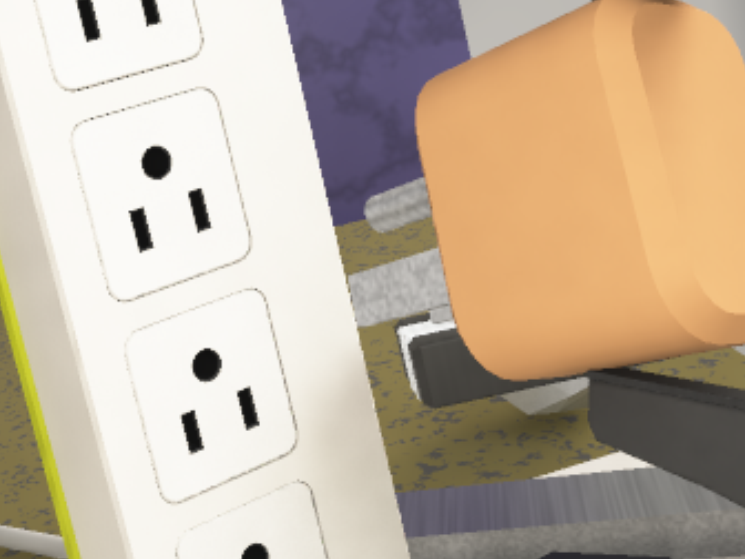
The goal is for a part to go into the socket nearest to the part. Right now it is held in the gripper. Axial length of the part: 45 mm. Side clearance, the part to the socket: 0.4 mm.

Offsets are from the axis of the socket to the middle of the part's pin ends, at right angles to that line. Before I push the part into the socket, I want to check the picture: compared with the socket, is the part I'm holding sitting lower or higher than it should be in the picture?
lower

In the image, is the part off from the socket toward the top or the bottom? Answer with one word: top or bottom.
bottom

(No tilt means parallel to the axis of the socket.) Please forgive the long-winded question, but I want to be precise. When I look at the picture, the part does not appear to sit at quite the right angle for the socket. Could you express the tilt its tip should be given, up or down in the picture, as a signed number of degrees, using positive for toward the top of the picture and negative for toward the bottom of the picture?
+17°

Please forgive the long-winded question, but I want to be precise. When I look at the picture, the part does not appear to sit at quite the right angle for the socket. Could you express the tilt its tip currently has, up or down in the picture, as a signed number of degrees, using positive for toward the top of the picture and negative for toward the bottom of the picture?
-17°

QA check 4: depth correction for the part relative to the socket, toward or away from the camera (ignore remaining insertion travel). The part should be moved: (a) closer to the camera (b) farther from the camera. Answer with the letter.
b

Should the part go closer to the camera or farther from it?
Farther

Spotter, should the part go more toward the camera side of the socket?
No

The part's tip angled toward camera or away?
toward

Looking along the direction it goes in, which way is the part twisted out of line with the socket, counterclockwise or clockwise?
It's twisted 16° clockwise out of line.
